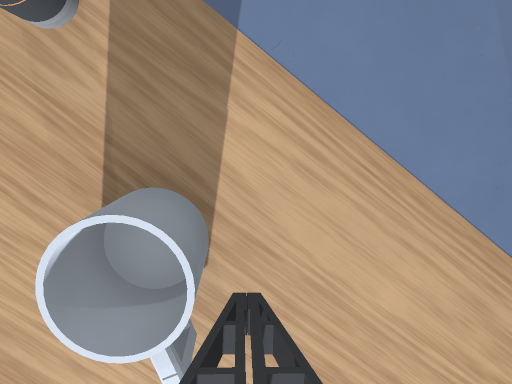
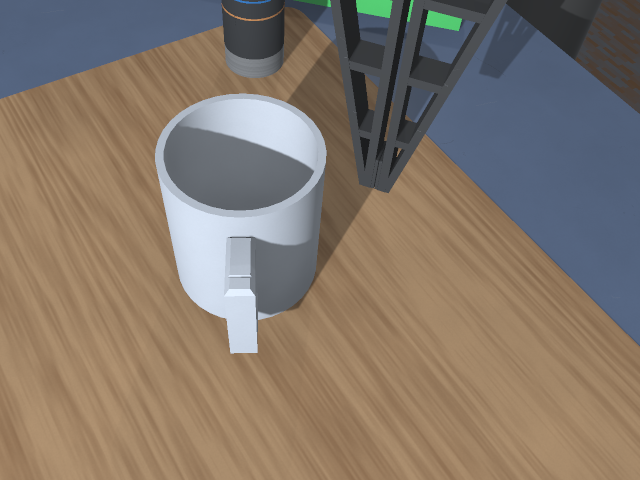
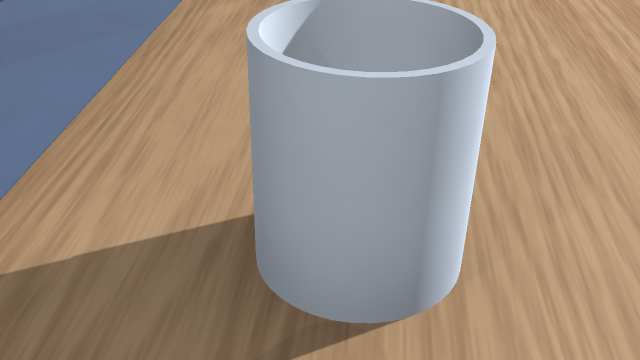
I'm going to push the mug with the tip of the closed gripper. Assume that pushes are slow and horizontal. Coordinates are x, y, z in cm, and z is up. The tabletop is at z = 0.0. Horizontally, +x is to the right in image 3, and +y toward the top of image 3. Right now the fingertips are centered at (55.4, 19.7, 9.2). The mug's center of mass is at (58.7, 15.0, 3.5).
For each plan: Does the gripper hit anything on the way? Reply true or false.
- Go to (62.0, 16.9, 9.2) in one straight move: false
